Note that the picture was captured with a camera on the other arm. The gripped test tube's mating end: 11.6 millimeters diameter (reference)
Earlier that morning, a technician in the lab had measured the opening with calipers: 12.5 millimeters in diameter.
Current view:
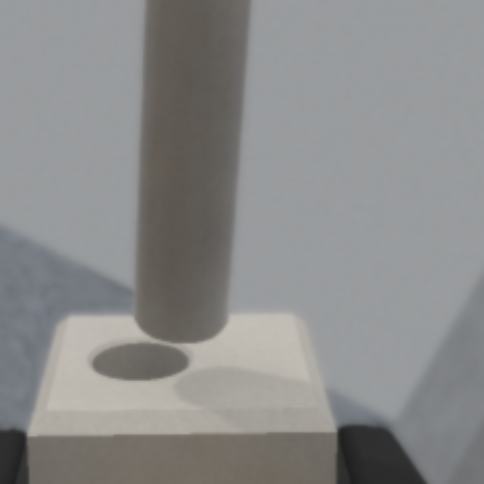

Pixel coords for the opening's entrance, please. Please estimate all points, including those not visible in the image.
[140, 357]
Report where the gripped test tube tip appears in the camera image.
[180, 322]
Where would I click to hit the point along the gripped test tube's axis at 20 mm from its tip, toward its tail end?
[189, 166]
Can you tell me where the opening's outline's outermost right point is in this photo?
[189, 356]
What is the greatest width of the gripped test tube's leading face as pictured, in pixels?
86
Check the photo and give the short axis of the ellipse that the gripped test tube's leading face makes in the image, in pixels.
42
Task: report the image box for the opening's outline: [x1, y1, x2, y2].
[91, 338, 188, 378]
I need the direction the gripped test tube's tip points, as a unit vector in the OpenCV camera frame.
[-0.05, 0.93, 0.36]
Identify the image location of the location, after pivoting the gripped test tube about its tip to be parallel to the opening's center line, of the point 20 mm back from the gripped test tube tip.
[178, 160]
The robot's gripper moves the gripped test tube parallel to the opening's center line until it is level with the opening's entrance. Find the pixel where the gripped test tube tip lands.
[181, 379]
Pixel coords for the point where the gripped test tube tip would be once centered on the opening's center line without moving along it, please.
[139, 302]
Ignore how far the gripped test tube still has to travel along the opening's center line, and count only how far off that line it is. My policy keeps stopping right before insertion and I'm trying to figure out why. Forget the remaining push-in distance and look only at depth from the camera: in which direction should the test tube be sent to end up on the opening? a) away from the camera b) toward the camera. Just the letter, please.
a
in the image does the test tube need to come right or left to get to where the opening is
left
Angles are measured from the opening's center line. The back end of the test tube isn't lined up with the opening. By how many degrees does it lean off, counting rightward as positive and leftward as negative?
+3.2°
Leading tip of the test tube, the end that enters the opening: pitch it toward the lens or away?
Toward the lens
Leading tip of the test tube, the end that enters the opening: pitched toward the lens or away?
Away
